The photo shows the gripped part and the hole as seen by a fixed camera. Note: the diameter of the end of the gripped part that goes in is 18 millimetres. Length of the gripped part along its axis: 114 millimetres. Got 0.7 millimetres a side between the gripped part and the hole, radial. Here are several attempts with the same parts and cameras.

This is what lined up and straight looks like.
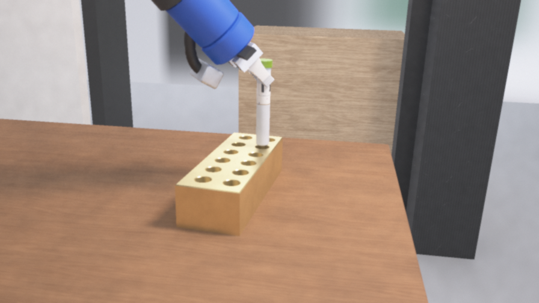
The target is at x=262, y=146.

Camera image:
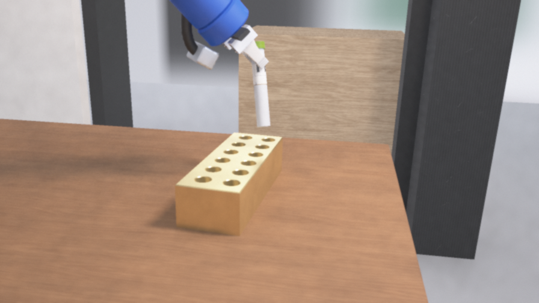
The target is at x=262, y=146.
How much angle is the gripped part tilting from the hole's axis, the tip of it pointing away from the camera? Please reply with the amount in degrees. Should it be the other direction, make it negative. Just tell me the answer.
-17

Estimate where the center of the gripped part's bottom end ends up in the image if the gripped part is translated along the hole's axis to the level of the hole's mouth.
x=263, y=146

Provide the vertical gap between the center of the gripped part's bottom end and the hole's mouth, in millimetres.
27 mm

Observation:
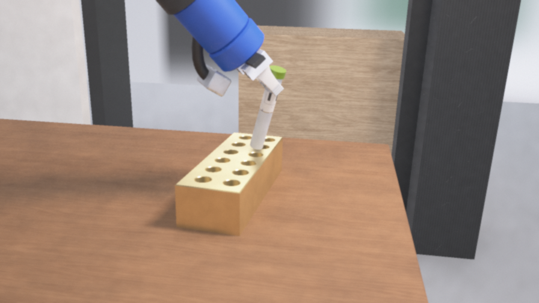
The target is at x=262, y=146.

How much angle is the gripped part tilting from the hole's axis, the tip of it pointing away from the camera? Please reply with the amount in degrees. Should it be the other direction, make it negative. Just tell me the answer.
11

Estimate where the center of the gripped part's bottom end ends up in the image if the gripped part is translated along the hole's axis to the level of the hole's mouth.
x=256, y=148

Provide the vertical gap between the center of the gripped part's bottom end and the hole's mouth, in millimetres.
3 mm

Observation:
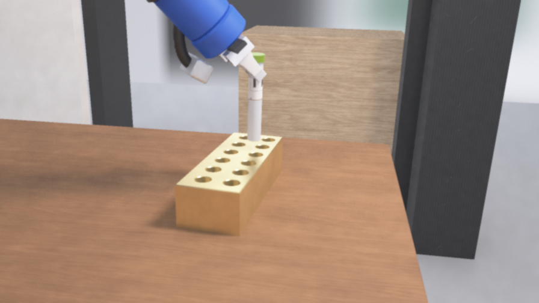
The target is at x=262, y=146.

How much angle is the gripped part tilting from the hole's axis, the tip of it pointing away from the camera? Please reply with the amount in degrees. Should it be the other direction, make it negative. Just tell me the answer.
2

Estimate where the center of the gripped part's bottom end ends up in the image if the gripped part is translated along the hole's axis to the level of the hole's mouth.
x=253, y=149

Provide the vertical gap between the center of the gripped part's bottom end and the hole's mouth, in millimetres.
14 mm

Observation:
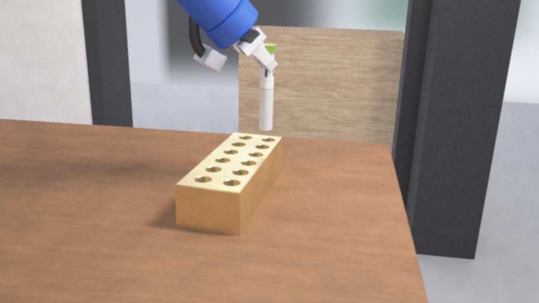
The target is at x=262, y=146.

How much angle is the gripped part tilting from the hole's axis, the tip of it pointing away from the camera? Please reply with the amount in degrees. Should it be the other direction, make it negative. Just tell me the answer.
0

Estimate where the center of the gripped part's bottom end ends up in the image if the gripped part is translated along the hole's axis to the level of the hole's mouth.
x=265, y=145

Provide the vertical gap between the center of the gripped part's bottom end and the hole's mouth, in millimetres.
23 mm

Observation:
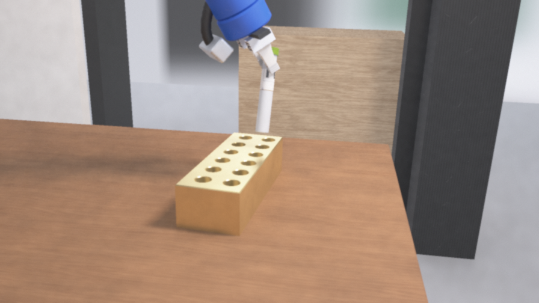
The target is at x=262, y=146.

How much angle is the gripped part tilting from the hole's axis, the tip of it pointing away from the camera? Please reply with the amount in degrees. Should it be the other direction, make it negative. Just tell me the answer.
-17

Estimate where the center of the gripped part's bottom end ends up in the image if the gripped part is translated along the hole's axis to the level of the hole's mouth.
x=261, y=147

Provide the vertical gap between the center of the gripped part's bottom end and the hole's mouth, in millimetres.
21 mm

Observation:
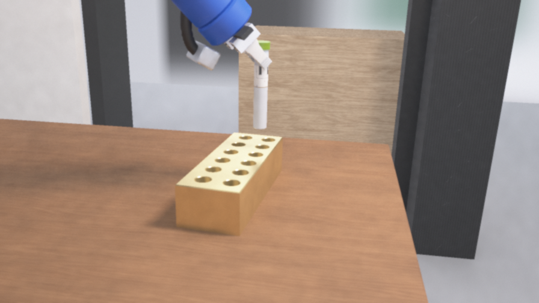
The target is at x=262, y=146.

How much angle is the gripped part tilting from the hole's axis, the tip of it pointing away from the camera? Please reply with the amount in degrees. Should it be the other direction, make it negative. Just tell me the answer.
1

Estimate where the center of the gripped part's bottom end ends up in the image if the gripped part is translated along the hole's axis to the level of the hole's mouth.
x=259, y=147

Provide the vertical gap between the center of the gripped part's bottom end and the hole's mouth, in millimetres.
28 mm
